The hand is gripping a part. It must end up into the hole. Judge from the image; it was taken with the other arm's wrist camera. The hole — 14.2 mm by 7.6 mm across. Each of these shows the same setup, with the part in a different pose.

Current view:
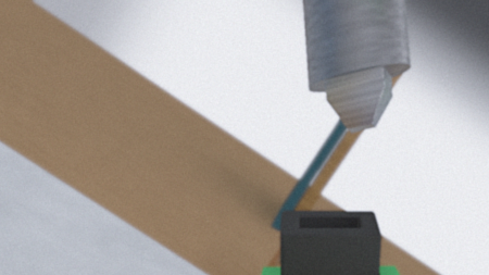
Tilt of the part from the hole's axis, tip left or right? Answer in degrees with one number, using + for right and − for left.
6

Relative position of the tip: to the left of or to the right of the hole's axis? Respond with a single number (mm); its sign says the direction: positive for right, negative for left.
6.5

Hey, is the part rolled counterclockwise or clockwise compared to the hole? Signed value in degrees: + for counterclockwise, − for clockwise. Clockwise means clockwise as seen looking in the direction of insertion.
-24

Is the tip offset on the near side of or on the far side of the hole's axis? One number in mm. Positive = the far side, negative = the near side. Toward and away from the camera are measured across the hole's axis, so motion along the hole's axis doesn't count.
-0.1

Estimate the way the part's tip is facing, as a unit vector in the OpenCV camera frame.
[0.06, 0.99, -0.13]

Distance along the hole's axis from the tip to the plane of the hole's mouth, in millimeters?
21.8 mm

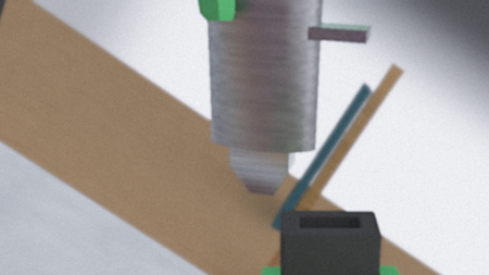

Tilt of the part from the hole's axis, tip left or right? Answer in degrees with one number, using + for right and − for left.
-2

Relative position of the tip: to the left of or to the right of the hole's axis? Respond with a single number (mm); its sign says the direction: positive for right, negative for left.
-15.3

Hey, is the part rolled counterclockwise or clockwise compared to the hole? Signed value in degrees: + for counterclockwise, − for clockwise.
-12

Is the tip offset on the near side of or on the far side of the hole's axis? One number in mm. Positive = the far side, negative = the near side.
0.6

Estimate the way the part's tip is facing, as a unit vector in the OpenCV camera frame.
[-0.02, 0.86, 0.52]

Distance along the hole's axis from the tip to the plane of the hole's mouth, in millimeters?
7.1 mm

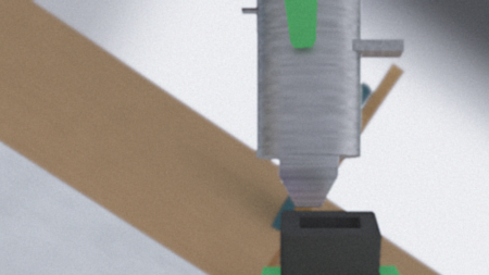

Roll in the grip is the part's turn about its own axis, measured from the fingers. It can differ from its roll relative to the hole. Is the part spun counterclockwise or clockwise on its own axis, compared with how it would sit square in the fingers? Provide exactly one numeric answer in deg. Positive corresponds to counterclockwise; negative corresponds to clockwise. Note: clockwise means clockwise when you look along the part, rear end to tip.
0

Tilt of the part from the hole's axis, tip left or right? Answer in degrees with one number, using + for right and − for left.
1

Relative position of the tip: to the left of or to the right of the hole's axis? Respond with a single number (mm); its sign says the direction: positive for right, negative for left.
-4.8

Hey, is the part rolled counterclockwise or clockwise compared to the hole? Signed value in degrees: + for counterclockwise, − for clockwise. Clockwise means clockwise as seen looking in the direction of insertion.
0

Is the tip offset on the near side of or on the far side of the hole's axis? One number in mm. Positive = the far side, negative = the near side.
-2.1

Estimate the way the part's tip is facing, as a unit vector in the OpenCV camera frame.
[0.00, 1.00, 0.01]

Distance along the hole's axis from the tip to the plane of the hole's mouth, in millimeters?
4.2 mm

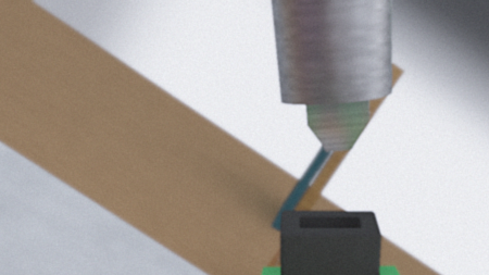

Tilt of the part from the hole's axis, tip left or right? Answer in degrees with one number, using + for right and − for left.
5

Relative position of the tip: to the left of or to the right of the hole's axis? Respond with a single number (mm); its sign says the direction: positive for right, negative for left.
1.7

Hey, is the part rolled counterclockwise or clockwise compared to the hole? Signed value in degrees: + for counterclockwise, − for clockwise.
0

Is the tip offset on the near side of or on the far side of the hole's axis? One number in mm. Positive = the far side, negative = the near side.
-0.3

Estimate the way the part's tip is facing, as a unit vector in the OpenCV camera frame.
[0.09, 0.86, 0.50]

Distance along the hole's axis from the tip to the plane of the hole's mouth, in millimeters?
17.3 mm

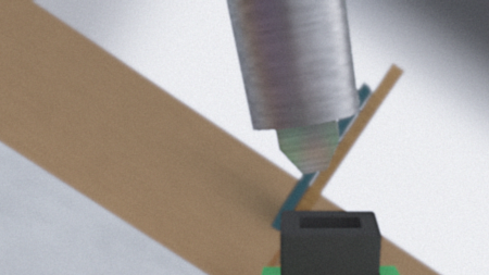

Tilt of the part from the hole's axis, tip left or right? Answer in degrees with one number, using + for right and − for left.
10

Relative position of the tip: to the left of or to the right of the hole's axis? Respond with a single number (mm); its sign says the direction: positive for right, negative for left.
-3.8

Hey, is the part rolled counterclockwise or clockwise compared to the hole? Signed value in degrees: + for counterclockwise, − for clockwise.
-1

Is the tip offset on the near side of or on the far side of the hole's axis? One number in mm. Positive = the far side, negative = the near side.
-0.3

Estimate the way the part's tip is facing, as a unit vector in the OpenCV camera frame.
[0.18, 0.88, 0.44]

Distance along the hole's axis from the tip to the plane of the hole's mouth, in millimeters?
12.3 mm

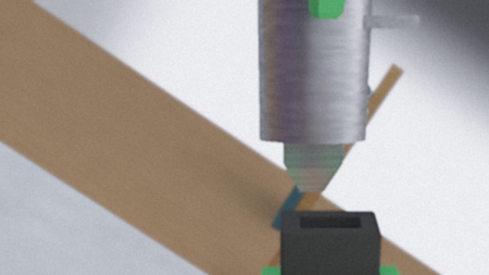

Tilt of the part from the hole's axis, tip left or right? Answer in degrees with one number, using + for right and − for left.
0

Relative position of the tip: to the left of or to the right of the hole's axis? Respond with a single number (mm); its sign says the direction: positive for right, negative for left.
-4.2

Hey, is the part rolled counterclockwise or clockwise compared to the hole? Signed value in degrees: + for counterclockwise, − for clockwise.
2

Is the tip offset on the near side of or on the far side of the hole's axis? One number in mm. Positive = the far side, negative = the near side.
-0.2

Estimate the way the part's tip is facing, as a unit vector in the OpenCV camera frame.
[0.00, 0.93, 0.38]

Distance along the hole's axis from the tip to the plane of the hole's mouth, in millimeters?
7.6 mm
